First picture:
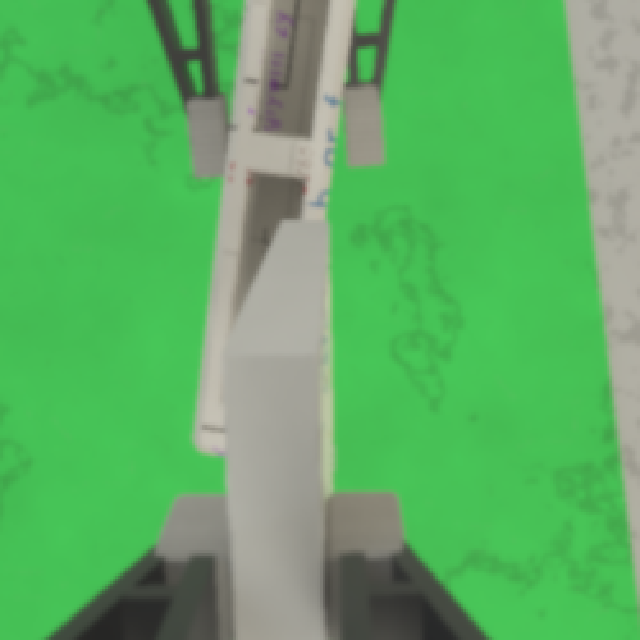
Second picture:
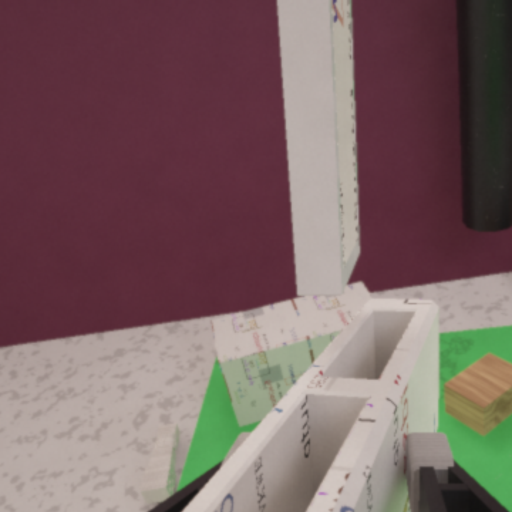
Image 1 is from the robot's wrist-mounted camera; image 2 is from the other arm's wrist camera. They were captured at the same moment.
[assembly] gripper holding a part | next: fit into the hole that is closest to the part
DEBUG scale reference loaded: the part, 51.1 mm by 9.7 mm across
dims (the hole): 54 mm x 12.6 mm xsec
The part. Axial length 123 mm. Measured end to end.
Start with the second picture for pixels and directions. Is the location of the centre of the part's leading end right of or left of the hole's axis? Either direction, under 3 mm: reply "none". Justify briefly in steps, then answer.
Tip at [333, 271], hole at [375, 337]
Gap along the axis ≈ 15.4 mm
Pushed straight in, it lands at [336, 329]
Its miss has a component of 38.4 px left
Scale that way ≈ 3.88 px/mm
Offset = 38.4 / 3.88 = 9.9 mm
=> Left

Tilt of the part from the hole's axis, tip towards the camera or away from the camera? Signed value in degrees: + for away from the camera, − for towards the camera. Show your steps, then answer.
If it were straight, the part would be seen about 78° from end-on
It's seen about 78° from end-on
Its rear end leans 78 - 78 = 0°
=> 0

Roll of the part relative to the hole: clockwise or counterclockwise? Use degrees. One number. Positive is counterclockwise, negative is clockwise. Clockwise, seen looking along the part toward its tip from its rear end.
9

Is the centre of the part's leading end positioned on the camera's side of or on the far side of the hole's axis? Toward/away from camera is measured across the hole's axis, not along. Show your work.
Tip at [333, 271], hole at [375, 337]
Gap along the axis ≈ 15.4 mm
Pushed straight in, it lands at [336, 329]
Its miss has a component of 9.8 px away from the camera
Scale that way ≈ 1.17 px/mm
Offset = 9.8 / 1.17 = 8.4 mm
=> Far side

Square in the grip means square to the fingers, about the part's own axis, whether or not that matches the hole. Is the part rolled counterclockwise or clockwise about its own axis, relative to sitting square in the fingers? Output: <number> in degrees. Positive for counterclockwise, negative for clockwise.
0
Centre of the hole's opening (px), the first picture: [262, 293]
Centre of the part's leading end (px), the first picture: [308, 338]
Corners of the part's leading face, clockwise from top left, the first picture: [282, 220], [328, 219], [333, 451], [289, 452]
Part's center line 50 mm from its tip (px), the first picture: [300, 402]
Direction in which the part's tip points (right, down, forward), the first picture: [0.03, -0.21, 0.98]
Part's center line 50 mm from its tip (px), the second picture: [323, 57]
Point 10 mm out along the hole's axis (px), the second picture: [374, 298]
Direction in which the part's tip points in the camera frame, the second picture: [0.03, 0.95, 0.32]
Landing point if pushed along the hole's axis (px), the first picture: [310, 324]

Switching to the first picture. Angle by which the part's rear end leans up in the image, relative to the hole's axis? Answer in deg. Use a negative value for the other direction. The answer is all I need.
0
